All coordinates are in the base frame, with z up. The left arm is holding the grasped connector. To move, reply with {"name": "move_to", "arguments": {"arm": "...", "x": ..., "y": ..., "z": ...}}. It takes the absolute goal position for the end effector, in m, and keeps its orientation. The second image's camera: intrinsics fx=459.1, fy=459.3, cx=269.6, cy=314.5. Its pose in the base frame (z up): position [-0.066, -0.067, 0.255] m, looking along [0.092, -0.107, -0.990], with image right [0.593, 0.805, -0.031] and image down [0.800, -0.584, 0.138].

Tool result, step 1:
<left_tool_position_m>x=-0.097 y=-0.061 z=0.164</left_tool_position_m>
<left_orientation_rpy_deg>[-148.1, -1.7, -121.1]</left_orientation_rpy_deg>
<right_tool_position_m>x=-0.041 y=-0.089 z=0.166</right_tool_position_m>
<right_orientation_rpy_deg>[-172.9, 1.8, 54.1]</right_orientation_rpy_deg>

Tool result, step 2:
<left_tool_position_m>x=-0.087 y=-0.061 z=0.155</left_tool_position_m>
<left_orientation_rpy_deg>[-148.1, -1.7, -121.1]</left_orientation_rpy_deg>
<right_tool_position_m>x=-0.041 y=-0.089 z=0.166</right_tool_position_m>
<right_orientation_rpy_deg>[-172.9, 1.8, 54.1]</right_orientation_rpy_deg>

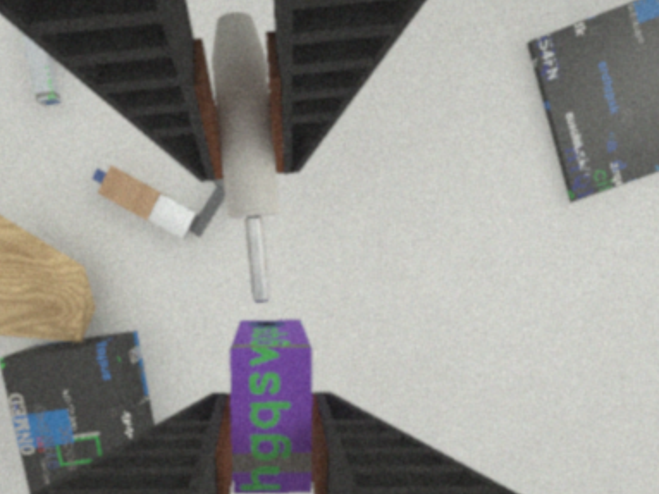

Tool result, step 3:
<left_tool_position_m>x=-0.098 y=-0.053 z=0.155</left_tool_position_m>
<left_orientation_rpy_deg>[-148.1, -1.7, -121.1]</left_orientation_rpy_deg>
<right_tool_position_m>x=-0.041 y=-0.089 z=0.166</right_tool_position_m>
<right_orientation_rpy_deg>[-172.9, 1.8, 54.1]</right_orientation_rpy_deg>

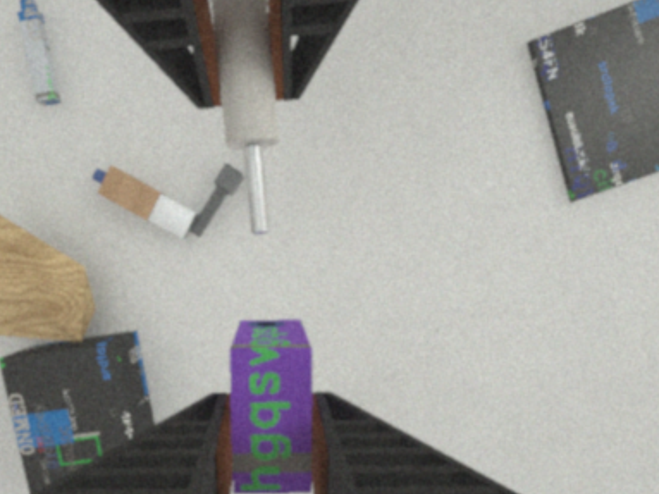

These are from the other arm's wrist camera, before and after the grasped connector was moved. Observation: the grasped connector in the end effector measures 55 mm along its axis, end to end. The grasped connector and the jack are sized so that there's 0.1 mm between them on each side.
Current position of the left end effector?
x=-0.098 y=-0.053 z=0.155
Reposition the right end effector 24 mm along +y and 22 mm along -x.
{"name": "move_to", "arguments": {"arm": "right", "x": -0.063, "y": -0.065, "z": 0.166}}
